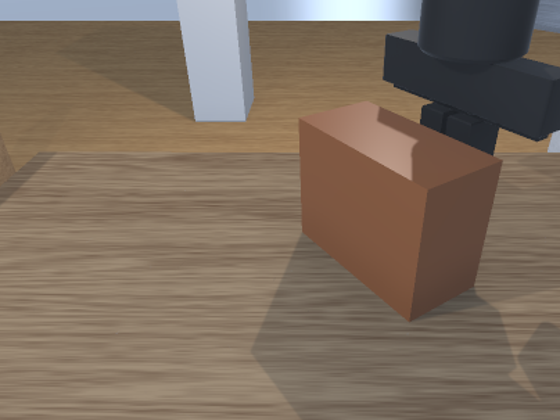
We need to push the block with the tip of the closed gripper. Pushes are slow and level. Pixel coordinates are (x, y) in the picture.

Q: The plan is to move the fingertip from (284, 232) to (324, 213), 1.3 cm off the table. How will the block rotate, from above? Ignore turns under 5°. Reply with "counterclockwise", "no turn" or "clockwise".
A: clockwise
